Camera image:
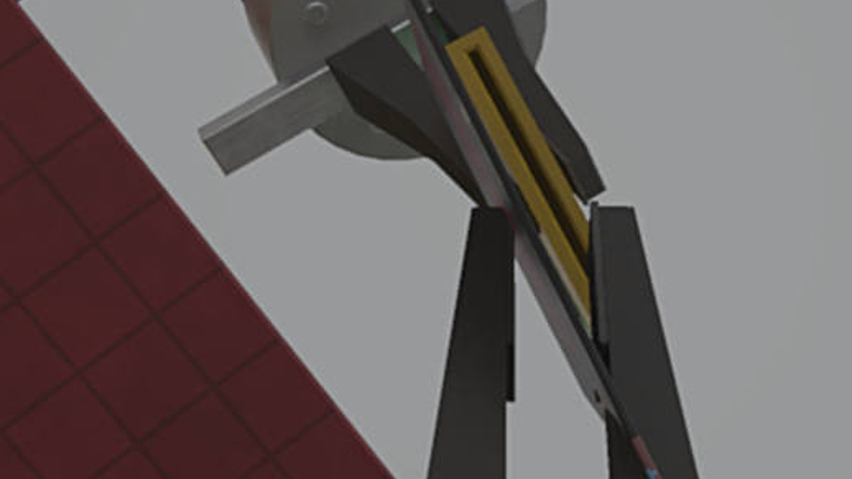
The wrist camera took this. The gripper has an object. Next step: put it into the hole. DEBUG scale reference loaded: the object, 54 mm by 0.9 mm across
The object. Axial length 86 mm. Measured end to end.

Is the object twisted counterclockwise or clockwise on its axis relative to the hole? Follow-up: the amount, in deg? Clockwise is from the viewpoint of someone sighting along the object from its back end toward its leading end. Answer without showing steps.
Clockwise, 1.5°
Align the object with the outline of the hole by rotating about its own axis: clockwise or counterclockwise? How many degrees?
Counterclockwise, 1.5°
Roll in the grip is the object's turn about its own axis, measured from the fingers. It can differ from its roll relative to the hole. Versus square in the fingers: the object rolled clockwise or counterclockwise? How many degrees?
Counterclockwise, 26.5°
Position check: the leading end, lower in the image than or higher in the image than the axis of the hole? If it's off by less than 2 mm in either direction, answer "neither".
Lower
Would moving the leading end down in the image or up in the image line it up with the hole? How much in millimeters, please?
Up, 6 mm
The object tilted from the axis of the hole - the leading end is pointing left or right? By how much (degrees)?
Left, 1.6°
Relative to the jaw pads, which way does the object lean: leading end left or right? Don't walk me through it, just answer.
Left
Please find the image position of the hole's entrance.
(551, 199)
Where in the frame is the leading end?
(508, 237)
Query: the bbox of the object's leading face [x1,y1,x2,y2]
[432, 90, 584, 385]
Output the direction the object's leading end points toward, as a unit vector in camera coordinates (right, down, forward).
[-0.04, 0.05, 1.00]
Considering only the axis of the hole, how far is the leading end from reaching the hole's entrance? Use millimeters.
Hard to tell when looking along the axis: probably 0 to 18 mm. A side view would settle it.
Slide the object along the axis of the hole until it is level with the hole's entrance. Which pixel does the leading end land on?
(508, 237)
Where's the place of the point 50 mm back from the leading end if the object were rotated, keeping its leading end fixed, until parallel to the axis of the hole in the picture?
(507, 232)
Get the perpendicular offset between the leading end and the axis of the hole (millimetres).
9 mm
